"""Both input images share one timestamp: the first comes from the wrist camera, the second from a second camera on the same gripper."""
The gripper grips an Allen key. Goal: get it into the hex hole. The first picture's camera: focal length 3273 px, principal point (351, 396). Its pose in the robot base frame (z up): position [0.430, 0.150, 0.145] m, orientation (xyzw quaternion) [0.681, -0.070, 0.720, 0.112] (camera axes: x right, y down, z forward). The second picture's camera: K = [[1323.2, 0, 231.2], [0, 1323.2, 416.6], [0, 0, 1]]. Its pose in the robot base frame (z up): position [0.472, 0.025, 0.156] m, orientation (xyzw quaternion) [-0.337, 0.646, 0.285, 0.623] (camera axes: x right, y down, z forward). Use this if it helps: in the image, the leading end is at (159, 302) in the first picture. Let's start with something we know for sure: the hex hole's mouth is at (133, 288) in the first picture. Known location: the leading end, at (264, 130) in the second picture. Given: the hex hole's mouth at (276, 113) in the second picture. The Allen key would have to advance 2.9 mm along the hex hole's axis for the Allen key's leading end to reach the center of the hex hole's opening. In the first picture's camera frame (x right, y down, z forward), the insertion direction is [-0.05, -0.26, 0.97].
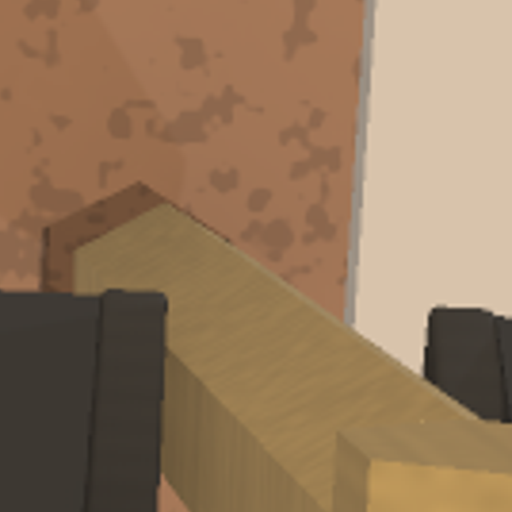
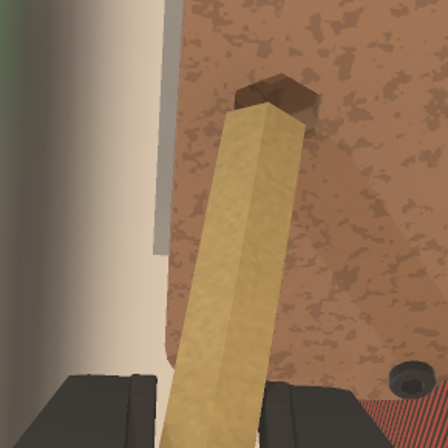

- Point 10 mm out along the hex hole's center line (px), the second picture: (277, 177)
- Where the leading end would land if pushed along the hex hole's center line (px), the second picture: (264, 112)
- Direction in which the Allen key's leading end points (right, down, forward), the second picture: [0.14, -0.84, 0.52]
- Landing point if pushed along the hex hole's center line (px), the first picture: (159, 288)

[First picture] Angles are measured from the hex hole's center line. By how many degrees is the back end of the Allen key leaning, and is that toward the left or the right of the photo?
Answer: 8°, toward the right.

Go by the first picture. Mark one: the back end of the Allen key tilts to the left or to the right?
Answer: right
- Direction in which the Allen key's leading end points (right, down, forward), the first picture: [-0.18, -0.15, 0.97]
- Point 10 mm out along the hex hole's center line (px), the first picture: (129, 338)

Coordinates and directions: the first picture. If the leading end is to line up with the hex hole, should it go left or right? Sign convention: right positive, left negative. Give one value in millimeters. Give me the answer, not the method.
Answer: -1.3

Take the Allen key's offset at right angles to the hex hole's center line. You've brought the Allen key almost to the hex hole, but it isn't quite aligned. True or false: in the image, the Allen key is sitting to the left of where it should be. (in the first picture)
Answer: False
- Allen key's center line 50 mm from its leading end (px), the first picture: (357, 492)

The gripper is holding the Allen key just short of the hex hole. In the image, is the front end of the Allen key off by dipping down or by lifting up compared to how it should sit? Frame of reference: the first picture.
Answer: down

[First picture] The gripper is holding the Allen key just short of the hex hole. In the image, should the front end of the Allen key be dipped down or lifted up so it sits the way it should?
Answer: up
